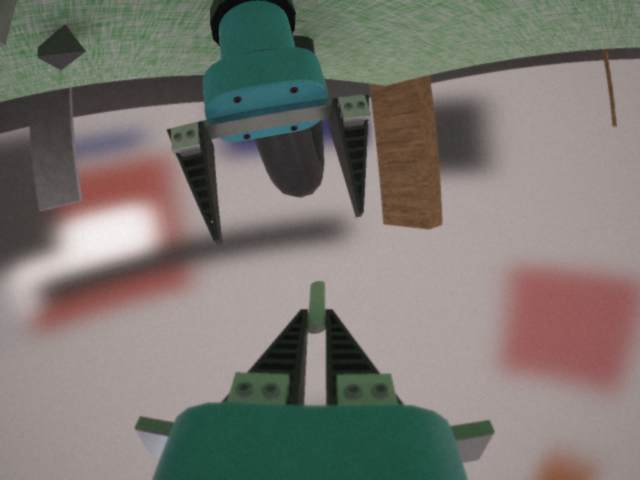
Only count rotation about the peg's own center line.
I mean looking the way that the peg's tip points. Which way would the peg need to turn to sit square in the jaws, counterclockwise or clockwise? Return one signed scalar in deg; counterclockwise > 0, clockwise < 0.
-15
